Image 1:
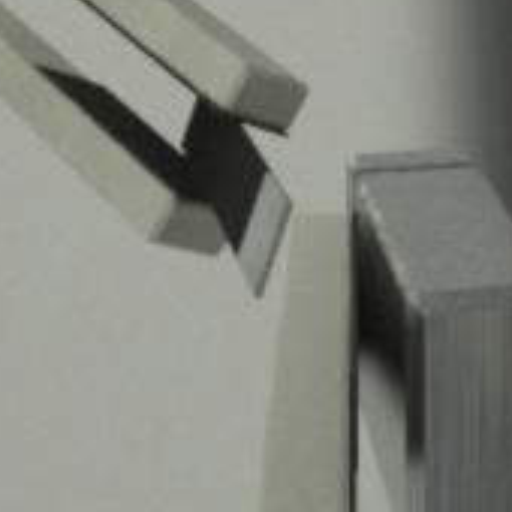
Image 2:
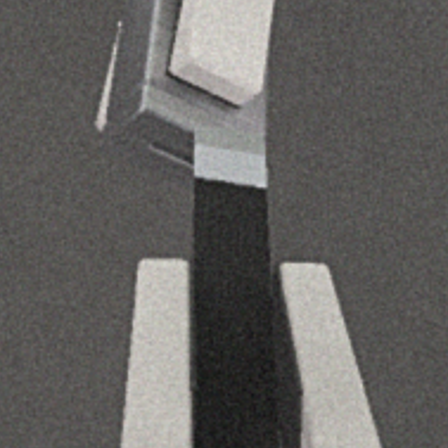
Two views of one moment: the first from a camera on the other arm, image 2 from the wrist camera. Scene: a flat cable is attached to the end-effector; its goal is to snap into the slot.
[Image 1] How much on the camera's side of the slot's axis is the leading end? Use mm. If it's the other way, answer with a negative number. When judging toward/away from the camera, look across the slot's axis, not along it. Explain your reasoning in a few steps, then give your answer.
Image 1: leading end at (273, 250), slot at (408, 257)
Image 2: leading end at (229, 131), slot at (182, 158)
Let g be the gap along the axis, d the offset away from image 1's camera, and s the offset to the right in image 1
s ≈ -13.9 mm
In image 1 it looks 7.3 mm out along the axis: 0.42 g - 0.9 d - 0.08 s = 7.3
In image 2 it looks -4.6 mm out along the axis: 0.82 g + 0.43 d + 0.38 s = -4.6
Solving: g = 3.6 mm, d = -5.2 mm
Answer: 5.2
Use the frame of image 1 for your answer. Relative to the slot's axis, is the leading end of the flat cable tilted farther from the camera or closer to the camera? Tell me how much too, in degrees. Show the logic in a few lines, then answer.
Leading end at (273, 250)
50 mm back along its center line: (197, 112)
If it were straight, that would be at (238, 109)
The difference has a component of 13.6 px closer to the camera
At about 6.79 px/mm, that's 13.6 / 6.79 = 2.0 mm
Its tail end leans asin(2.0 / 50) = 2° that way, so its leading end points farther from the camera
Answer: 2° farther
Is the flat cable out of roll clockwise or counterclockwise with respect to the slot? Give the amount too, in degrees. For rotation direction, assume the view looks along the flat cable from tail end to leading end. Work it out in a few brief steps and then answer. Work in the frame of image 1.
Across its leading end, its midline runs from (257, 297) to (290, 203)
Matched to the slot, that would run from (273, 298) to (273, 202)
So it's rolled about 20° counterclockwise
Answer: 20° counterclockwise
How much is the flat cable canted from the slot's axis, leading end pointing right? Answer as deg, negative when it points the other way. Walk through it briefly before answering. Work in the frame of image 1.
Leading end at (273, 250)
50 mm back along its center line: (197, 112)
If it were straight, that would be at (238, 109)
The difference has a component of 40.1 px left
At about 7.03 px/mm, that's 40.1 / 7.03 = 5.7 mm
Its tail end leans asin(5.7 / 50) = 7° that way, so its leading end points right
Answer: 7
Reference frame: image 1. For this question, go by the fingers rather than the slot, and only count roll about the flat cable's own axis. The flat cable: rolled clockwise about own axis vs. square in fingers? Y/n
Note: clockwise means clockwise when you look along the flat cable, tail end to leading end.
yes
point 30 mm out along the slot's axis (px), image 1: (365, 162)
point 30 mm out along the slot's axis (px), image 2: (165, 335)
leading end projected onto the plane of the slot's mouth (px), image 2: (230, 113)
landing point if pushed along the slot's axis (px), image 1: (277, 263)
